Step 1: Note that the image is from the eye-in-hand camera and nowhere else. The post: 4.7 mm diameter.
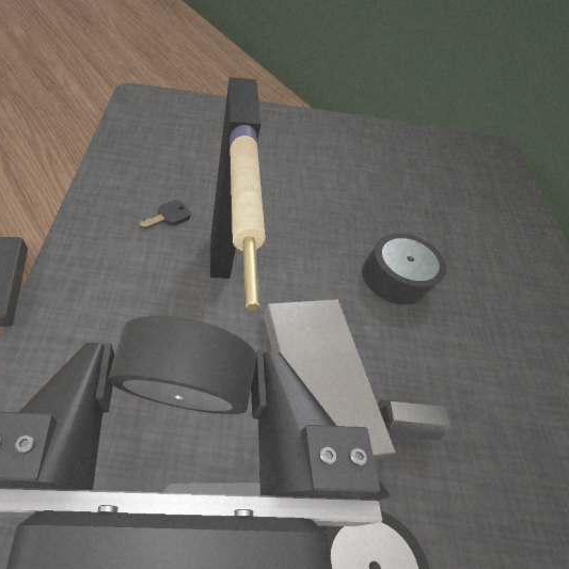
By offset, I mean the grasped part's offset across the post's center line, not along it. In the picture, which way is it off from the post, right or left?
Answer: left
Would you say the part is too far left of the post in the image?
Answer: Yes
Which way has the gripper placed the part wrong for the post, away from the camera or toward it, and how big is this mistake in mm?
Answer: Away from the camera, 13 mm.
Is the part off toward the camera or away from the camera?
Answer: away from the camera
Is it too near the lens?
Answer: No
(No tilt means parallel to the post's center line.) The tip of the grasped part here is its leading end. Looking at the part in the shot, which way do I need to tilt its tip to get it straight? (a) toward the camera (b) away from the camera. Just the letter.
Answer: b
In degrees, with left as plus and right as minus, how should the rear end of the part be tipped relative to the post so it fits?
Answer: -10.9°
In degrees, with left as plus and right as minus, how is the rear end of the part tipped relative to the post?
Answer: +10.9°
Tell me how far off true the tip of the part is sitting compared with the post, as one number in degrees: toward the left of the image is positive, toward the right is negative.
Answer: -10.9°
